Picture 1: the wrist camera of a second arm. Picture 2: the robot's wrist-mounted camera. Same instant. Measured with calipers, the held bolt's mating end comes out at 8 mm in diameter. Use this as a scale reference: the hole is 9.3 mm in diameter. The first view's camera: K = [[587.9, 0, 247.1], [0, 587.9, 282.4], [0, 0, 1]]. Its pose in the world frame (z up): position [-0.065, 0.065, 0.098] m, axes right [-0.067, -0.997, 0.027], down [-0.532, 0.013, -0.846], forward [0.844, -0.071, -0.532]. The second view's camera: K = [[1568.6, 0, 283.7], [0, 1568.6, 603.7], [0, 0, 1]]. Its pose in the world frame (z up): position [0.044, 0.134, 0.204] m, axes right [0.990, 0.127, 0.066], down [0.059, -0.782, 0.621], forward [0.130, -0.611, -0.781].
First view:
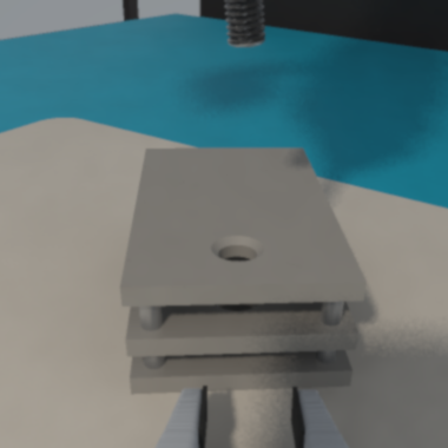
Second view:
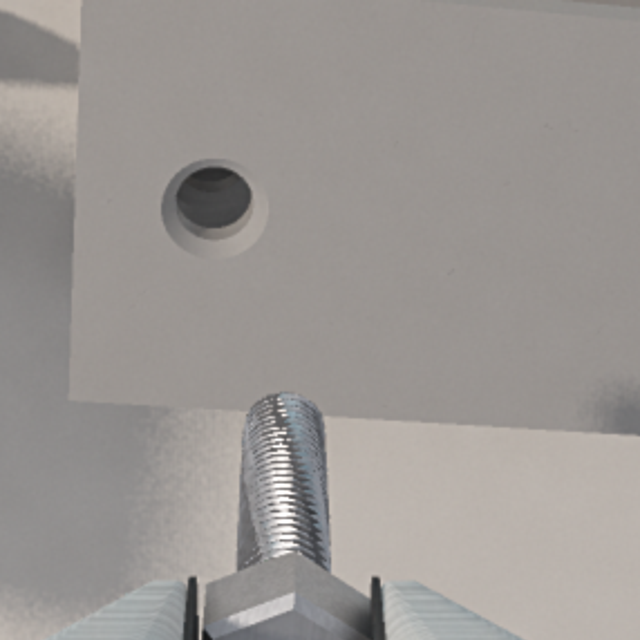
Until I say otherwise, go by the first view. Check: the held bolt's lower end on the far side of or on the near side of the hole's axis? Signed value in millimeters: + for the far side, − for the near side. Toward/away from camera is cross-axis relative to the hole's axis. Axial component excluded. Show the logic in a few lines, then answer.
The first view: leading end at (246, 42), hole at (237, 248)
The second view: leading end at (283, 427), hole at (215, 209)
Let g be the gap along the axis, d the offset away from the first view's camera, and s the offset to the right in the first view
s ≈ 1.0 mm
In the first view it looks 42.2 mm out along the axis: 0.88 g + 0.48 d = 42.2
In the second view it looks 5.0 mm across the axis (right is positive): 0.97 d - 0.23 s = 5.0
Solving: g = 45.0 mm, d = 5.4 mm
Answer: 5.4

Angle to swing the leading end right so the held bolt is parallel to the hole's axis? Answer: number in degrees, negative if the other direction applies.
-6

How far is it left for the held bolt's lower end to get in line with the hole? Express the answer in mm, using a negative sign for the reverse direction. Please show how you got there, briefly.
Leading end at (246, 42), hole at (237, 248)
Gap along the axis ≈ 45.2 mm
Pushed straight in, it lands at (242, 237)
Its miss has a component of 4.1 px right
Scale that way ≈ 4.13 px/mm
Offset = 4.1 / 4.13 = 1.0 mm
Answer: 1.0
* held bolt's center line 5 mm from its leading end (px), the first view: (244, 16)
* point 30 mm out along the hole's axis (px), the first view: (240, 123)
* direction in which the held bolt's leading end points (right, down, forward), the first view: [0.07, 0.79, 0.60]
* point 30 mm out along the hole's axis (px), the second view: (224, 334)
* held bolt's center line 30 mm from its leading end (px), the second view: (283, 589)
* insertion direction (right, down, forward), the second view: [-0.07, -0.62, 0.78]
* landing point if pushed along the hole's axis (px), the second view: (258, 224)
